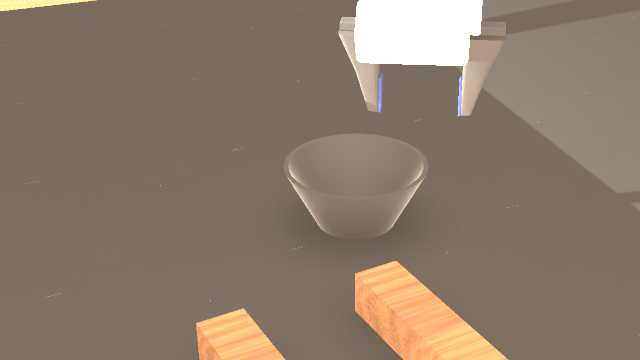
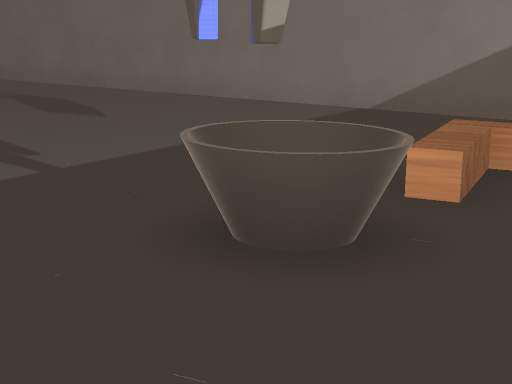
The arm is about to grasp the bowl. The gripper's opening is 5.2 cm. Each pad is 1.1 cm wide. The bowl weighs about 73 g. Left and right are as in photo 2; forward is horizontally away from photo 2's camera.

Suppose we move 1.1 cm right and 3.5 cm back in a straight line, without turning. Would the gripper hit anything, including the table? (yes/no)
no
